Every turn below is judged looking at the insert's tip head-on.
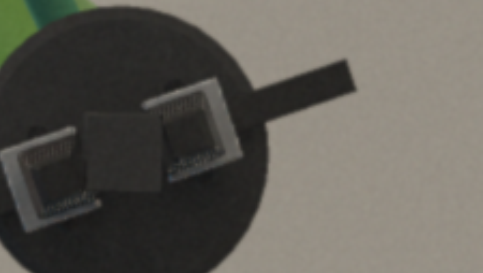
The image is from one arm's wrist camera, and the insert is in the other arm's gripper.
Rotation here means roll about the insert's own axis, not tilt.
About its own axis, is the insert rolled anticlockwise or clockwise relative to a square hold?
clockwise

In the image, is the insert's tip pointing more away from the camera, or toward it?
toward
